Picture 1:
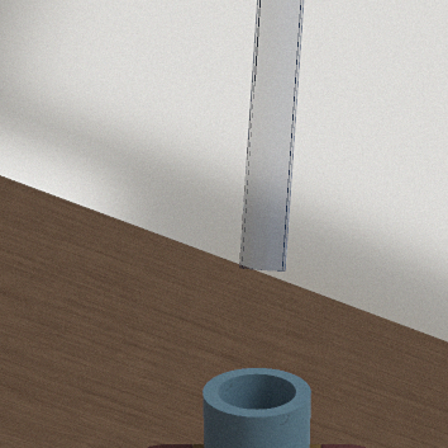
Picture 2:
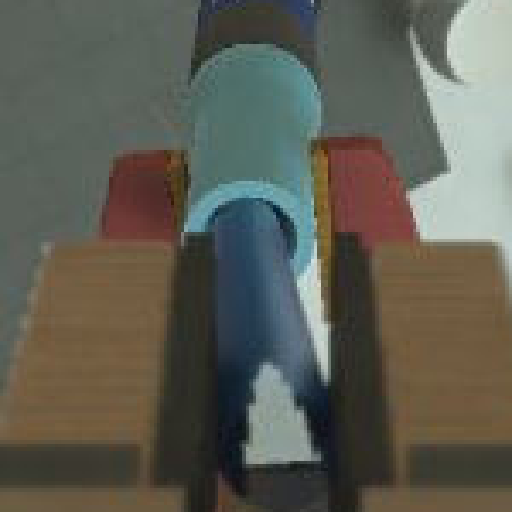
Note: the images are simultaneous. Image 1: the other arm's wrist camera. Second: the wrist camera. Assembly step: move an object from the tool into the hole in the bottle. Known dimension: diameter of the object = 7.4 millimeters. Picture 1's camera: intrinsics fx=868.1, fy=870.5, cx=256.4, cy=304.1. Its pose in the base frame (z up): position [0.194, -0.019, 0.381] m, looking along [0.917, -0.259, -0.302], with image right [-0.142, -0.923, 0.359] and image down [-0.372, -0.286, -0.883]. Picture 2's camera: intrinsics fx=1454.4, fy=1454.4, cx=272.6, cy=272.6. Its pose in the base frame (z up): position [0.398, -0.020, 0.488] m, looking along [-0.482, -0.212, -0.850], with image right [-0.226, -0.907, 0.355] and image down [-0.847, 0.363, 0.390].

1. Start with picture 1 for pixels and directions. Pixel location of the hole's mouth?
[256, 391]
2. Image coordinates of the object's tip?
[262, 269]
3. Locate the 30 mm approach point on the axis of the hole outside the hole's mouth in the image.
[256, 202]
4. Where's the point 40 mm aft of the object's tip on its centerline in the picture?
[279, 13]
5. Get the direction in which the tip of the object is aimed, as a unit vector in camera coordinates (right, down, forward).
[-0.07, 1.00, 0.06]
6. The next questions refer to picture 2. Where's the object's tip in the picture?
[246, 229]
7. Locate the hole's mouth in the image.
[249, 240]
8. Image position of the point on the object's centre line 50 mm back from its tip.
[261, 327]
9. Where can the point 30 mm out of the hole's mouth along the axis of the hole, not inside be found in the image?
[245, 366]
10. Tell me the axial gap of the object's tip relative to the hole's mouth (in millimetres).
16 mm
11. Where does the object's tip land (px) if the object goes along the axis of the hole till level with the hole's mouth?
[248, 169]
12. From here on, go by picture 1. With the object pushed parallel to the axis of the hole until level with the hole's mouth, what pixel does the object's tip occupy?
[262, 364]
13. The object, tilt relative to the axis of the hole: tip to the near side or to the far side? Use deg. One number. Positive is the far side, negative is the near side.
-17
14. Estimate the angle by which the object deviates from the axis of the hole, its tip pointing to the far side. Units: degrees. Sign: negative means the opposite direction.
-17
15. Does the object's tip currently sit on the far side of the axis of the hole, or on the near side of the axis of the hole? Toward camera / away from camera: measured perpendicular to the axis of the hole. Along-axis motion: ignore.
far side
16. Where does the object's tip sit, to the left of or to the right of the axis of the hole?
right
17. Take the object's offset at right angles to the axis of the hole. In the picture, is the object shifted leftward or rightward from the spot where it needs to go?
It's shifted rightward.
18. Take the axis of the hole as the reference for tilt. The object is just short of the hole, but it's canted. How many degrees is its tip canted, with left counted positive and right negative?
+4°
